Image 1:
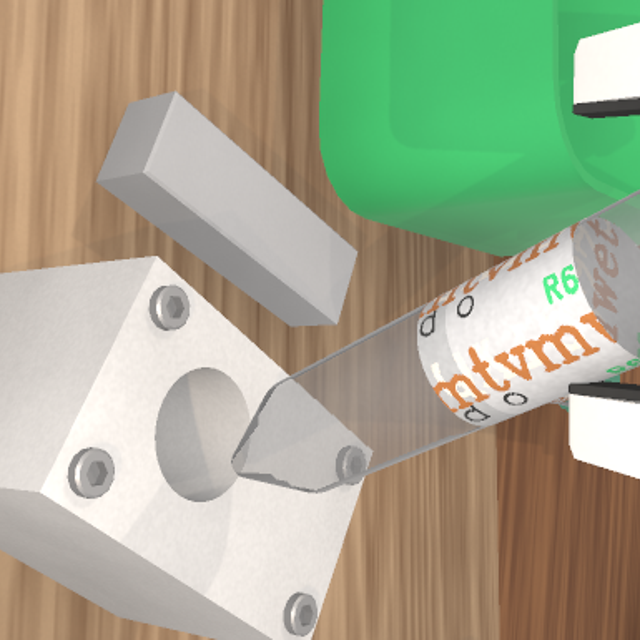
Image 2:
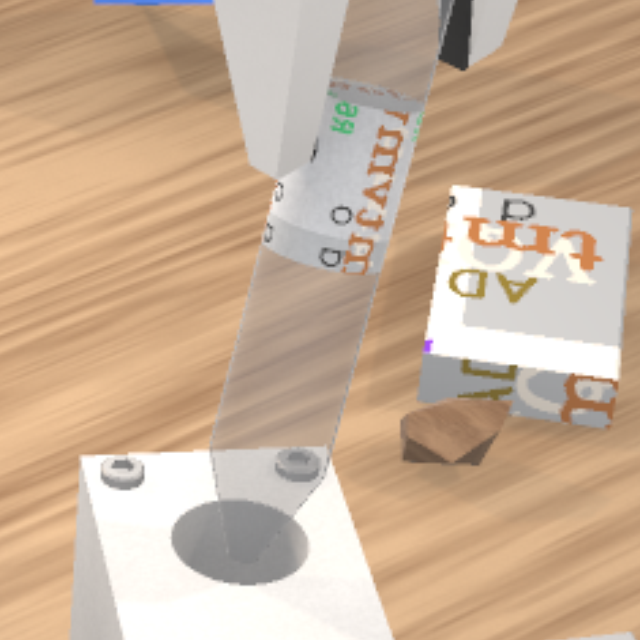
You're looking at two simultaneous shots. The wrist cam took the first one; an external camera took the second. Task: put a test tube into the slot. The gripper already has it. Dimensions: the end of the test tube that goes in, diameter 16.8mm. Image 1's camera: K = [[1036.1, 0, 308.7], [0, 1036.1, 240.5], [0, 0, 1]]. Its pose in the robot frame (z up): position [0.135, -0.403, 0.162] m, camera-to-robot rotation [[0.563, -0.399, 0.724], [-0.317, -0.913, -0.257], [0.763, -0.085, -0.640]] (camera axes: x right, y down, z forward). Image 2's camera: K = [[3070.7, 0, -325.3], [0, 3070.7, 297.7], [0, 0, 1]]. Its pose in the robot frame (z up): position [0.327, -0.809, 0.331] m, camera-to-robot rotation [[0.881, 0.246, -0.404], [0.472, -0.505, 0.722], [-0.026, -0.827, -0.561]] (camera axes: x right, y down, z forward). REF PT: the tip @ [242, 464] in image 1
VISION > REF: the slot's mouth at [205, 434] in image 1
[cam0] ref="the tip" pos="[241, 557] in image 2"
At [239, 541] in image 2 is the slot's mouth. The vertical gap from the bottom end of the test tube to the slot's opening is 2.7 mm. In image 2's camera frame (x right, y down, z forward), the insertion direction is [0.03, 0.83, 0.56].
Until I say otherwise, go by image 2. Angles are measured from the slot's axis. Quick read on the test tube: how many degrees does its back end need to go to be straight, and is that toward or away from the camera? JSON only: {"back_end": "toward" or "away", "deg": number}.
{"back_end": "toward", "deg": 19}

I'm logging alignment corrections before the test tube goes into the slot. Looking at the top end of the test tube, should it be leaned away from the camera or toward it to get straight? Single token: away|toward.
toward

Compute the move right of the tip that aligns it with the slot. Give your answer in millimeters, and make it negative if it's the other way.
-0.5

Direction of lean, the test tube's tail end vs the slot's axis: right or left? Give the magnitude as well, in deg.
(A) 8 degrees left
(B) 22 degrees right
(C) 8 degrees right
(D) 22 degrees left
C

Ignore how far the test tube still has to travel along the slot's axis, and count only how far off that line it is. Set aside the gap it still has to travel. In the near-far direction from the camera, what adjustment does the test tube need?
Move it farther from the camera.

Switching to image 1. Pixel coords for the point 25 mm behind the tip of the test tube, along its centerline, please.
[351, 413]

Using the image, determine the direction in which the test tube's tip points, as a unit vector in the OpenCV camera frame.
[-0.63, 0.42, 0.65]

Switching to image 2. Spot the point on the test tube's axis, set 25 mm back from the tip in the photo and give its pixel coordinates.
[284, 395]

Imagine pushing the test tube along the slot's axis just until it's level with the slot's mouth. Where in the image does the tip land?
[240, 572]

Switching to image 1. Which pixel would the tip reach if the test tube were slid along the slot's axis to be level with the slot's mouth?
[229, 463]

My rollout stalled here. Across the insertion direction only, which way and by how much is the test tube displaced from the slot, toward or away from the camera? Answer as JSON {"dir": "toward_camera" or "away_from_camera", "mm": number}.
{"dir": "away_from_camera", "mm": 5.8}

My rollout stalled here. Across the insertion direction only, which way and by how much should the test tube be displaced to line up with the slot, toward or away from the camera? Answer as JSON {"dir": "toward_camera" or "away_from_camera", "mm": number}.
{"dir": "toward_camera", "mm": 5.8}
